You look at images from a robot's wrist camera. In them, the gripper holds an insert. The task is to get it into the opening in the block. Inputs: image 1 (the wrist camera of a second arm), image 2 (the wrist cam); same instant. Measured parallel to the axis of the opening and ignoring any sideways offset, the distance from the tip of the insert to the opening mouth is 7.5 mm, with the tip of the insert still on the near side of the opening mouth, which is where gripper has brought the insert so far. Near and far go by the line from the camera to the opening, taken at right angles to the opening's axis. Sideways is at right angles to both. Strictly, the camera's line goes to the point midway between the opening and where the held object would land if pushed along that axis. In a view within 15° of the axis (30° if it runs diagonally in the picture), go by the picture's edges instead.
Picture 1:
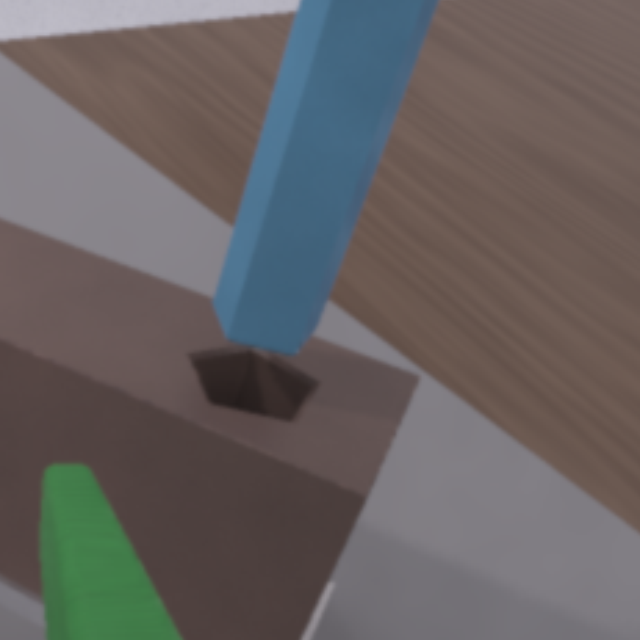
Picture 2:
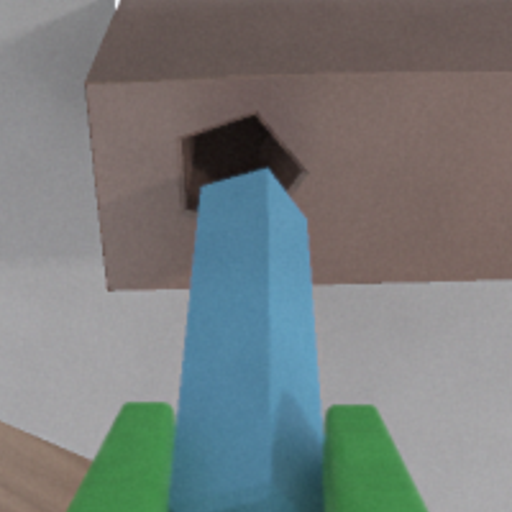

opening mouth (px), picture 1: (253, 379)
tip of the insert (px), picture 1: (261, 329)
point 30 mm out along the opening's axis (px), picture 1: (308, 216)
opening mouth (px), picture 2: (236, 175)
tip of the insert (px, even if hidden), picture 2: (248, 215)
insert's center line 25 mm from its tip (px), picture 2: (246, 295)
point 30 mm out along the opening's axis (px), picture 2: (232, 265)
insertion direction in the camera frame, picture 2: [0.00, -0.52, 0.86]
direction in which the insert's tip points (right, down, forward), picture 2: [0.00, -0.52, 0.86]
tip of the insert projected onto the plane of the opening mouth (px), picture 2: (249, 194)
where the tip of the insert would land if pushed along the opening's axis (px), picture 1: (249, 366)

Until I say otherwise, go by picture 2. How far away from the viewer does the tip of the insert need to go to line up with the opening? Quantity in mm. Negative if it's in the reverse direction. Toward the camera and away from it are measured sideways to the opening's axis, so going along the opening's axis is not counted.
-3

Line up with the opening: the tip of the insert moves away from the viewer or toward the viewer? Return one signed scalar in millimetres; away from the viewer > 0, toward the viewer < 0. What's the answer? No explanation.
-3

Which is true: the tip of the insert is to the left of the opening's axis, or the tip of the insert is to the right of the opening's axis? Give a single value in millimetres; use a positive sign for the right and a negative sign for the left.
2

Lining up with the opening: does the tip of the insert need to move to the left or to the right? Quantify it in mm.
left, 2 mm

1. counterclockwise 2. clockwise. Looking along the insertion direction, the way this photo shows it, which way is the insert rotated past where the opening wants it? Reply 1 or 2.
2
